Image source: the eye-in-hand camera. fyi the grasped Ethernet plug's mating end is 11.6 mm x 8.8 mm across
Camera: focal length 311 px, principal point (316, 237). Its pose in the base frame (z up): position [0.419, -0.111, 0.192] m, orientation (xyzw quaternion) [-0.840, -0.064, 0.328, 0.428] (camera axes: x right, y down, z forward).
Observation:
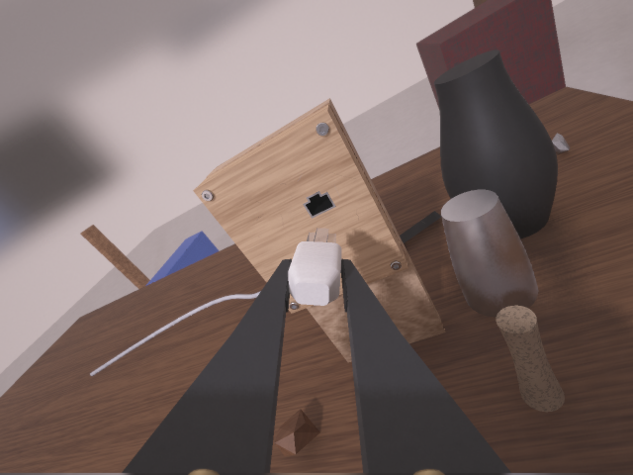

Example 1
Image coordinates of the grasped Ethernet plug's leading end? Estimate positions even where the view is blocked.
(322, 239)
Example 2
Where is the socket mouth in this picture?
(319, 205)
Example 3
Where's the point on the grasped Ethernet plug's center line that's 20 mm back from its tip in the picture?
(317, 263)
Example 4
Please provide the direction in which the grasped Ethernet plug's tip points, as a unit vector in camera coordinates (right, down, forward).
[0.10, -0.43, 0.90]
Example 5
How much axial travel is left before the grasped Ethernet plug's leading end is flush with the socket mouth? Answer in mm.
29.6 mm
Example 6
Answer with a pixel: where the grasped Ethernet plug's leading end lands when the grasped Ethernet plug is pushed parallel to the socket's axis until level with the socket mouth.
(325, 209)
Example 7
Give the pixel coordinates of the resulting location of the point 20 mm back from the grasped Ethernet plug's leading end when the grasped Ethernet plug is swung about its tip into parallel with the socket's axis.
(320, 267)
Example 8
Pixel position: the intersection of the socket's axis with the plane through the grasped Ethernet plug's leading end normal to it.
(315, 235)
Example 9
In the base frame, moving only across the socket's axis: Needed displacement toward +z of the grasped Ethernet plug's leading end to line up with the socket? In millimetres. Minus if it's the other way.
3.4
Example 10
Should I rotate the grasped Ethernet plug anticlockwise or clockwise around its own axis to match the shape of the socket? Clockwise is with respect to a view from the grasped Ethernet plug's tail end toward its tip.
Anticlockwise
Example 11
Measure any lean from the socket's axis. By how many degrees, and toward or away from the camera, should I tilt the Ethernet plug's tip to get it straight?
5 degrees, toward the camera.
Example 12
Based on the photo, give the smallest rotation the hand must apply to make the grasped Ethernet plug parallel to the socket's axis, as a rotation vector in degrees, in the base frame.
[5, 2, -1]
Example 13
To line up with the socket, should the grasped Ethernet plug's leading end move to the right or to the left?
Left
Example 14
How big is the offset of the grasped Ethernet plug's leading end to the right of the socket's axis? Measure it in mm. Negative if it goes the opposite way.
3.1
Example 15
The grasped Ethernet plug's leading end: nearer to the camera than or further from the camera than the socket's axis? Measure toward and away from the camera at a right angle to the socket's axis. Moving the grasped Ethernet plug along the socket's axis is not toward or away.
Further
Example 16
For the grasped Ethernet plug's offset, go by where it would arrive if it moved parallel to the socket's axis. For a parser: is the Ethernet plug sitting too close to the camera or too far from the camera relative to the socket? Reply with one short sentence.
It is too far from the camera.
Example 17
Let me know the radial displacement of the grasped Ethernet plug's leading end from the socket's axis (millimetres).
3.7
